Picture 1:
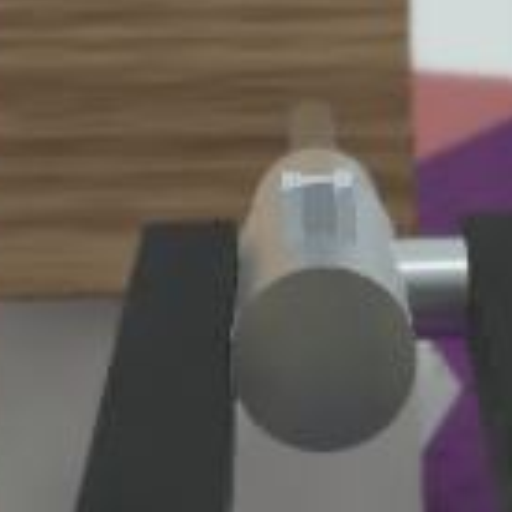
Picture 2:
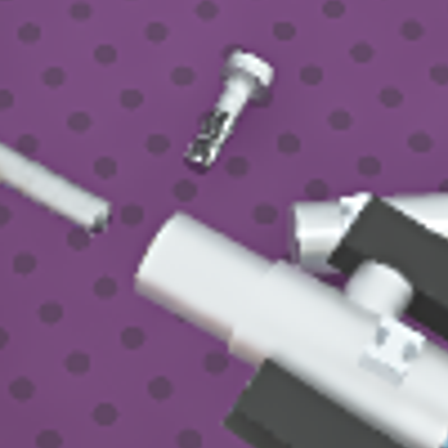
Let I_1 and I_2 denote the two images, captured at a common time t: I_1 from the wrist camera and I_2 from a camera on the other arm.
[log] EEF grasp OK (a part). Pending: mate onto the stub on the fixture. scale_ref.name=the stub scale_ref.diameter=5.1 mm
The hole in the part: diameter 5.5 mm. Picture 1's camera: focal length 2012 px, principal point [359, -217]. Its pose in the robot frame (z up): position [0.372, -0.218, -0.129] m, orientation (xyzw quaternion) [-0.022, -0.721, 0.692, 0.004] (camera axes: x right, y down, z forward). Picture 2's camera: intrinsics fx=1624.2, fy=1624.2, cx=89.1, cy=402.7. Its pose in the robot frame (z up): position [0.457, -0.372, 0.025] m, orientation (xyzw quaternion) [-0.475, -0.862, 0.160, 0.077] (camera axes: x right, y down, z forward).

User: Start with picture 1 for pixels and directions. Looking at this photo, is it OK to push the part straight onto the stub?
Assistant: Yes. It's lined up and straight, so push it straight on.
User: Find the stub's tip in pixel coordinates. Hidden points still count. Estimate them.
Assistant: [316, 190]
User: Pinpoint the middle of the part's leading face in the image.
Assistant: [316, 209]
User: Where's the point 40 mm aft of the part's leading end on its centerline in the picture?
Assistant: [322, 332]
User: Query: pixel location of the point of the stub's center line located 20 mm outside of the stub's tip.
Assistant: [319, 241]
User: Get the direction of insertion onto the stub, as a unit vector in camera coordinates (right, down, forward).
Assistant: [-0.04, -0.04, 1.00]
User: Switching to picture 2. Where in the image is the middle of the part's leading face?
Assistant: [157, 251]
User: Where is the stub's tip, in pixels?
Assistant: [107, 222]
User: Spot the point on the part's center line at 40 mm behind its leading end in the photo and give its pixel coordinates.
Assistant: [411, 393]
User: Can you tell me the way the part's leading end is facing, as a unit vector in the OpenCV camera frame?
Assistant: [-0.84, -0.50, 0.21]
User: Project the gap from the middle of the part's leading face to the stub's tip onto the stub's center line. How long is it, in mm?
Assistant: 8.4 mm
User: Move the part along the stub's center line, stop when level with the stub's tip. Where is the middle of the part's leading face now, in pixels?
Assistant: [106, 222]
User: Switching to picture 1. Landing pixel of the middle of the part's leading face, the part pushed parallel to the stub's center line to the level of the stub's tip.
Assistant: [314, 189]
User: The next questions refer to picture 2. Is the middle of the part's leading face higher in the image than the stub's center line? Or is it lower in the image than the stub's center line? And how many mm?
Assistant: Lower, 0.1 mm
